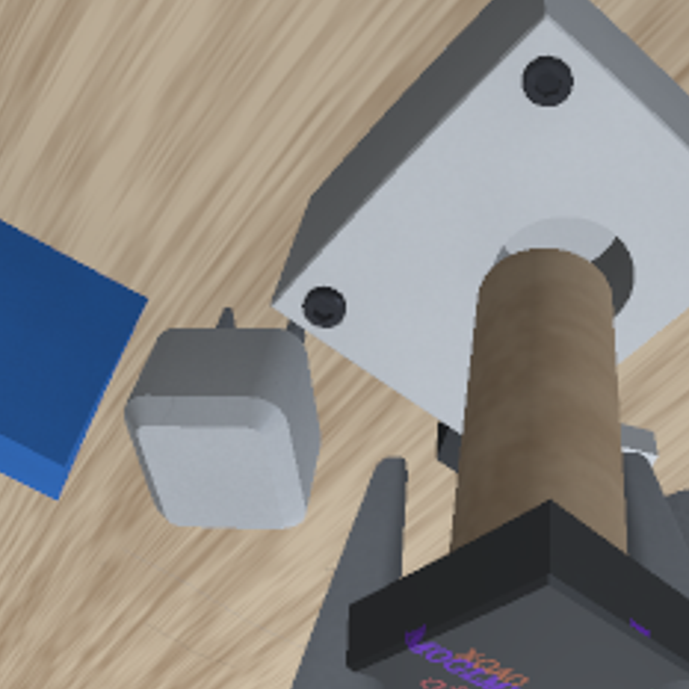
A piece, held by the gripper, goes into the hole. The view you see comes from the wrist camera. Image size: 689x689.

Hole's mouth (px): (563, 279)
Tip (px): (544, 303)
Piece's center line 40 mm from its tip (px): (537, 584)
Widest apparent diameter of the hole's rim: 143 px
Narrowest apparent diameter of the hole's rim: 119 px
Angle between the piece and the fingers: 3°
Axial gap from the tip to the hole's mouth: 8.0 mm
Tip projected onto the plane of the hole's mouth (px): (542, 267)
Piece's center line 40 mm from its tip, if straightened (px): (560, 566)

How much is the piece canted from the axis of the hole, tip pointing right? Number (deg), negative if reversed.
3

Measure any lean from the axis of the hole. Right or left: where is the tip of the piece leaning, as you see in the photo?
right

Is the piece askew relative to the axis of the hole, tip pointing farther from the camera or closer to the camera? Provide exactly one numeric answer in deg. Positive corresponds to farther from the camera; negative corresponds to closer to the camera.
-4

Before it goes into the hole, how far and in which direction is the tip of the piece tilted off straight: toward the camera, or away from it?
4° toward the camera

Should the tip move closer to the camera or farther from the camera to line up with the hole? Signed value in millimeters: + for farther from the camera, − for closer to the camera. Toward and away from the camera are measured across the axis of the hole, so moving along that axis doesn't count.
2.0

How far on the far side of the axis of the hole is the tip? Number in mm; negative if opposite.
-2.0
